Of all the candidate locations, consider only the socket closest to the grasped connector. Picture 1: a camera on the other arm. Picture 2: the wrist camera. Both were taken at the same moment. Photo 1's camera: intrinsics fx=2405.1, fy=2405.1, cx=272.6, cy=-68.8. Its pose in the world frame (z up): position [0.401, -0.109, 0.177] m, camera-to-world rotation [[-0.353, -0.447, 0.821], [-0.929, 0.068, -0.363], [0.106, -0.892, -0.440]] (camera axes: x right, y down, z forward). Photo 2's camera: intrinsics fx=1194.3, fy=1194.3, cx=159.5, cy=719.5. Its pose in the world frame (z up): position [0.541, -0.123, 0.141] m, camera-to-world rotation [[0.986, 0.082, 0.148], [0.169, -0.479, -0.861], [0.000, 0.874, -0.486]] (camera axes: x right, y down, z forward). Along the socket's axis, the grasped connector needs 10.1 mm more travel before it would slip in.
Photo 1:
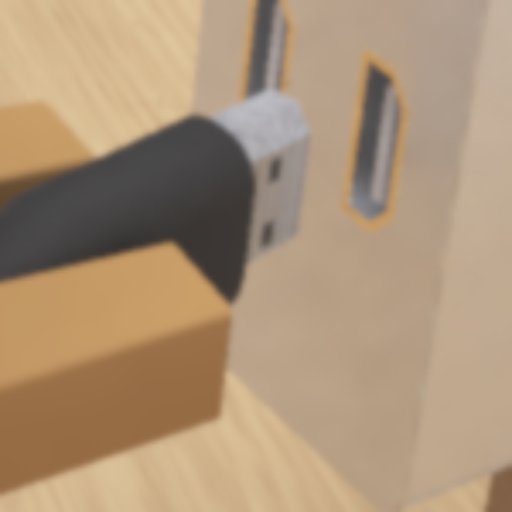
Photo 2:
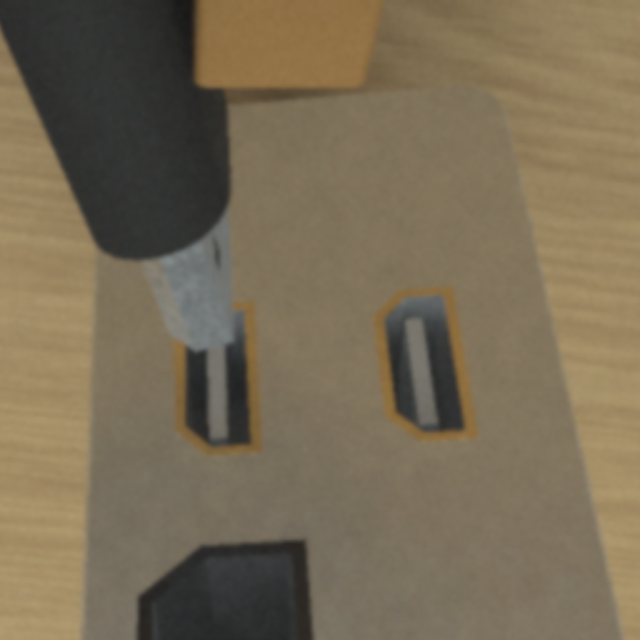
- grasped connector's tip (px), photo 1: x=285, y=172
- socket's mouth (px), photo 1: x=376, y=147
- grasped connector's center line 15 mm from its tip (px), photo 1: x=157, y=237
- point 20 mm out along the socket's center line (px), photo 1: x=181, y=206
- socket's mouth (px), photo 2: x=216, y=377
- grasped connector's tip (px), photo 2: x=201, y=280
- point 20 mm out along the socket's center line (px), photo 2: x=198, y=147
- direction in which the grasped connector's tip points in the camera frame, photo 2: [0.31, 0.46, 0.83]
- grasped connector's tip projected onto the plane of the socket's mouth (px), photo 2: x=210, y=384
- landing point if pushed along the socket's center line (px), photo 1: x=381, y=143
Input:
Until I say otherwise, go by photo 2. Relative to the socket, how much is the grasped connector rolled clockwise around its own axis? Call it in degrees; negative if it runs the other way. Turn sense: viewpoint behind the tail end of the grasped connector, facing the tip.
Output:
0
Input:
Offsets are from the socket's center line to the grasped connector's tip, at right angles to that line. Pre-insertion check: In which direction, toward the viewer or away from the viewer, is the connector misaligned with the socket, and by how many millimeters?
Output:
Toward the viewer, 0.7 mm
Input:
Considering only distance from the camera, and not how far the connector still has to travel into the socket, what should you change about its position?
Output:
Move it farther from the camera
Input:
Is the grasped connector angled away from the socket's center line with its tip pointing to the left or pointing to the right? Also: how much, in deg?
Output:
right, 12°
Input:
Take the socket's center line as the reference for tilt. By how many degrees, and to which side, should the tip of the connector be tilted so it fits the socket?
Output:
12° to the left
